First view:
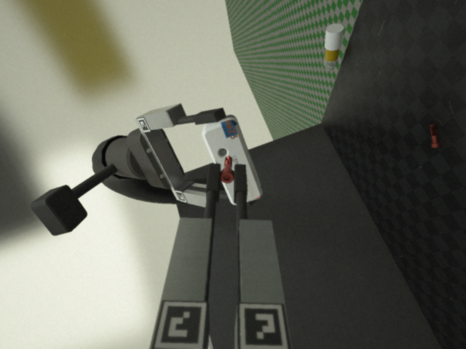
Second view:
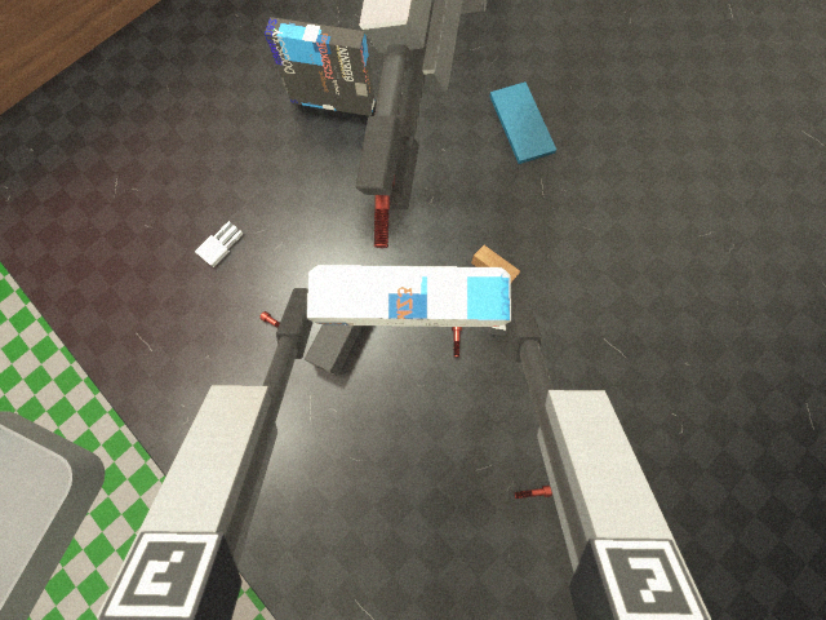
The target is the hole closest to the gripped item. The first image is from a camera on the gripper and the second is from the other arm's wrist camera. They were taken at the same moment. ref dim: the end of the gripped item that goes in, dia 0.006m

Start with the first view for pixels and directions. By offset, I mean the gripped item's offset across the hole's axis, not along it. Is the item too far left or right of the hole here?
right

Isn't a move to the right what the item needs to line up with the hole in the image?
No

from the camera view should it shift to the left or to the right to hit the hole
to the left

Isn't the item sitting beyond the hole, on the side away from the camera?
Yes
